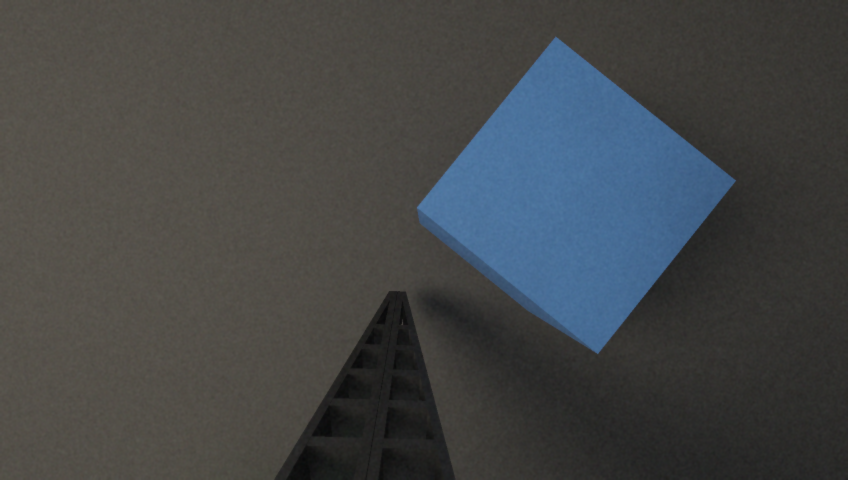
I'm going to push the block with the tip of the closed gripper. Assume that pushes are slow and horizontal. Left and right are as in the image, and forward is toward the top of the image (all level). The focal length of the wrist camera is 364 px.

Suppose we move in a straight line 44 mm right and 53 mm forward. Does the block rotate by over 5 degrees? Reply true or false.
true

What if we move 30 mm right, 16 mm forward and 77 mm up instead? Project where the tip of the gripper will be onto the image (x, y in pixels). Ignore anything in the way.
[523, 277]

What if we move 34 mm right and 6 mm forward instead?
[481, 284]

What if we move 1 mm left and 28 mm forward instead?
[394, 231]

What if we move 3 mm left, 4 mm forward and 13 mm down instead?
[393, 285]
